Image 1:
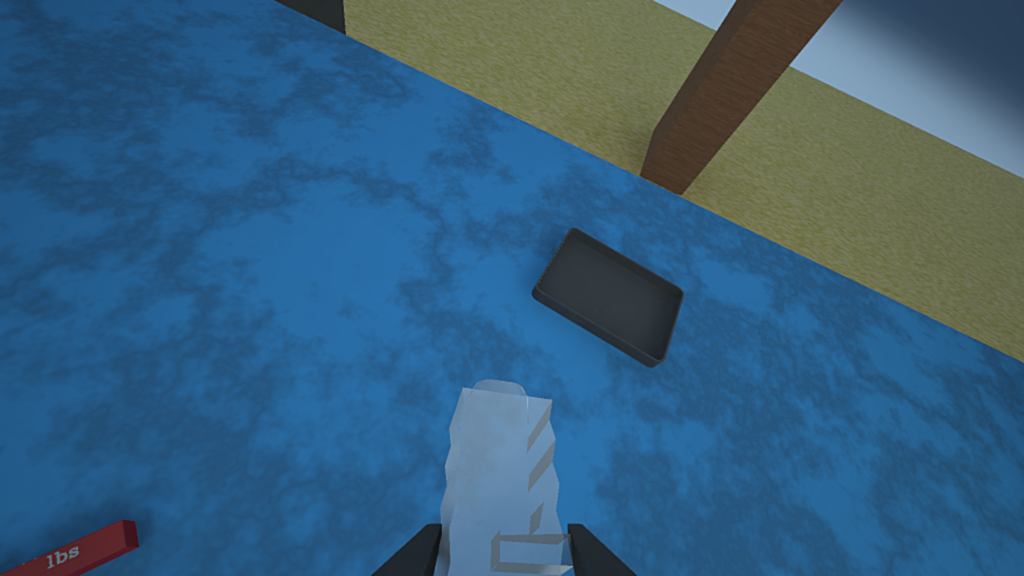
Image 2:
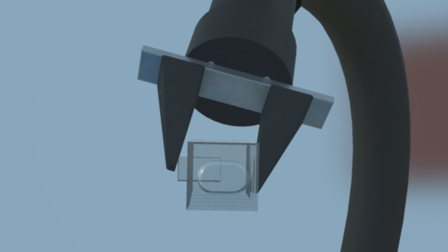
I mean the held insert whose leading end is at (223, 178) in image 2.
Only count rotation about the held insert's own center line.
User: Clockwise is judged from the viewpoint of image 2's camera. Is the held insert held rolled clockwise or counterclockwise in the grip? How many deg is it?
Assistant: 14° counterclockwise

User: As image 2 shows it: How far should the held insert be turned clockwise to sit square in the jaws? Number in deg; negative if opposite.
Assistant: 14

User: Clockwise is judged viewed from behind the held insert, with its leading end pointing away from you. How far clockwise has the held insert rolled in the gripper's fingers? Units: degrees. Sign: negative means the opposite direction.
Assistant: 14

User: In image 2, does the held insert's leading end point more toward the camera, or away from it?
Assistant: toward
